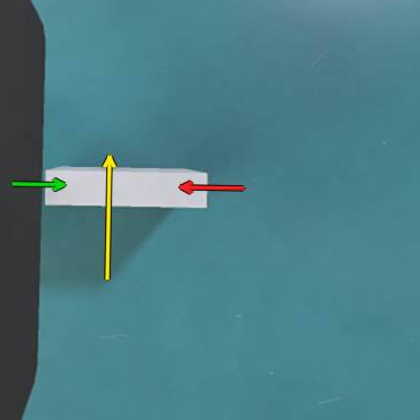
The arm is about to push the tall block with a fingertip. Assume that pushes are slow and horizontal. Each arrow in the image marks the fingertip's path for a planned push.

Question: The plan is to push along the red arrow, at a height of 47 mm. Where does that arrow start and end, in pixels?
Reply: From (242, 188) to (181, 187)

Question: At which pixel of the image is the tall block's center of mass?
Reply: (124, 184)

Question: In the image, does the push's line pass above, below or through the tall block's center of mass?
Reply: Through it

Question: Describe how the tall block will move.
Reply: It slides along with almost no turn.
